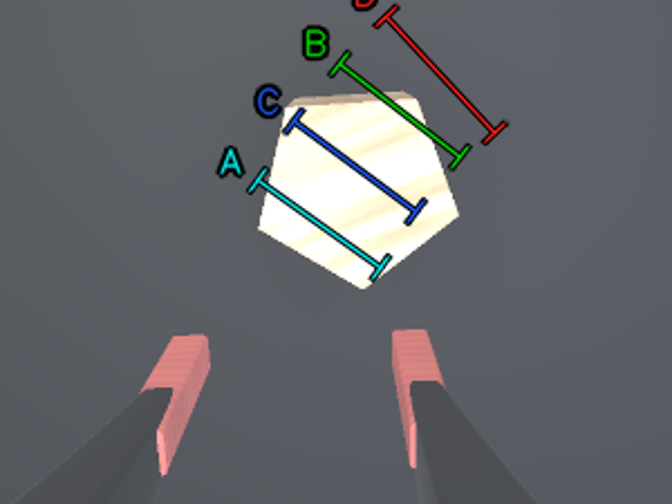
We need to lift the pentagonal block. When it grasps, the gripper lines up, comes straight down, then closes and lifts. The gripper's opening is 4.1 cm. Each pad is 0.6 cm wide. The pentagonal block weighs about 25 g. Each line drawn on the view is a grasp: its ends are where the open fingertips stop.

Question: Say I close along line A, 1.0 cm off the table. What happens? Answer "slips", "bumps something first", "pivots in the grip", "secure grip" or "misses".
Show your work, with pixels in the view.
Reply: Open fingertips: [257, 180] and [380, 267]
Way in: clear.
The fingers overlap it by 1.9 cm from their tips.
Width at the pads: 3.2 cm
Once gripped, the pads press on it about 20° from head-on.
Weight: about 25 g
Center of mass: [355, 177], 1.8 cm horizontally from the middle of where it's gripped
The pads can hold that.
Answer: secure grip
